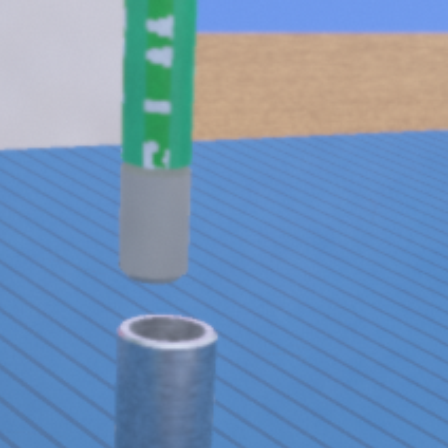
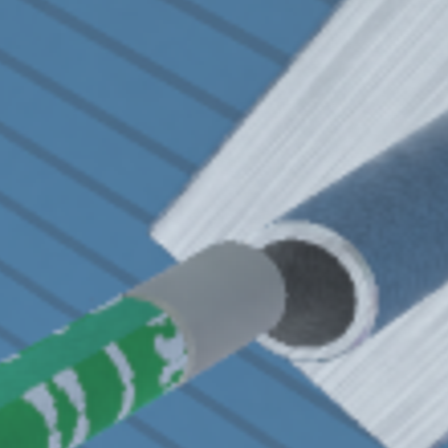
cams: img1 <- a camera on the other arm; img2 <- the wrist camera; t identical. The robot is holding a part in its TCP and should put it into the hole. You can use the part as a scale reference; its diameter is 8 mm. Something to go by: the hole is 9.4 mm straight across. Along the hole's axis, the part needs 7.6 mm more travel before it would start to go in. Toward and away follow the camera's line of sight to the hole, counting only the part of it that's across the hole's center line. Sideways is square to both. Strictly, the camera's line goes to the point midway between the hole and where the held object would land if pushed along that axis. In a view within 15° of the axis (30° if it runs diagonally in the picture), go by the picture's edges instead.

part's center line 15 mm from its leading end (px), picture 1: [156, 151]
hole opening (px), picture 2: [297, 294]
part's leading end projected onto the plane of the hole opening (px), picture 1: [151, 336]
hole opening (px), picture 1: [167, 329]
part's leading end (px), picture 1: [153, 275]
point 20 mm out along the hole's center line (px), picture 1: [173, 168]
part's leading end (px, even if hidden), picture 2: [242, 286]
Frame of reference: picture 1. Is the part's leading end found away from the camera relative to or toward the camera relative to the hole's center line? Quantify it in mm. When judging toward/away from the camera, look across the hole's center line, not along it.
3.1 mm toward
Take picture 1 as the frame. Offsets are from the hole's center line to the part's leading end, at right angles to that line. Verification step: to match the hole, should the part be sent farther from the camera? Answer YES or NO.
YES
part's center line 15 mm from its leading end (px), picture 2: [128, 352]
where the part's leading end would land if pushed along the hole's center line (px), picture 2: [296, 251]
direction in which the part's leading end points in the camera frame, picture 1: [-0.12, 0.90, 0.43]
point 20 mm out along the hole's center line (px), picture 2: [154, 390]
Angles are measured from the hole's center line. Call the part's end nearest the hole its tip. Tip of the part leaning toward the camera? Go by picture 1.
No
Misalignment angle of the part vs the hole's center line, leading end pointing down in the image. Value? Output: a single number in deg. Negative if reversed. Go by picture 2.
+2
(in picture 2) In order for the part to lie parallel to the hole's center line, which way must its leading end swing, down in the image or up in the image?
up
